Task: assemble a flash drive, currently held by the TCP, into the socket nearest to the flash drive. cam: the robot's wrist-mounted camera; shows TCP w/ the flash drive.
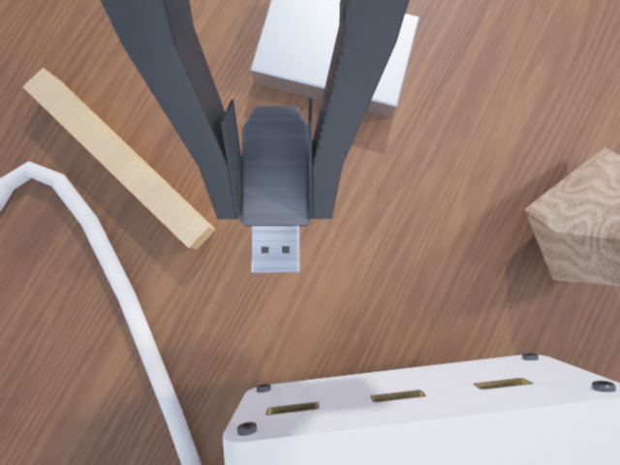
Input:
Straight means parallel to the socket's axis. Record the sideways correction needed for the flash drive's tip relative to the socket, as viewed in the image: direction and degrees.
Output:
Right, 6°
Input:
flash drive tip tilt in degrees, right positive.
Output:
-6
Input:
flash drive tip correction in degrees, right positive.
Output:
6
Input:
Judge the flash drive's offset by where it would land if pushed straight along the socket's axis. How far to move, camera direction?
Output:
3 mm away from the camera.
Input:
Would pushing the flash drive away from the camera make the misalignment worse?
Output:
No
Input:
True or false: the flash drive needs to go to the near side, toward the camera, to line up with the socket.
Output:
False
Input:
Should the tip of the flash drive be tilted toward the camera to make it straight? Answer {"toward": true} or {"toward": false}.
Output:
{"toward": true}
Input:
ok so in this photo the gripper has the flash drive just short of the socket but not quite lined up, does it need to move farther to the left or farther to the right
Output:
farther to the right
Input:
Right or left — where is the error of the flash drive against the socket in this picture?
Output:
Left
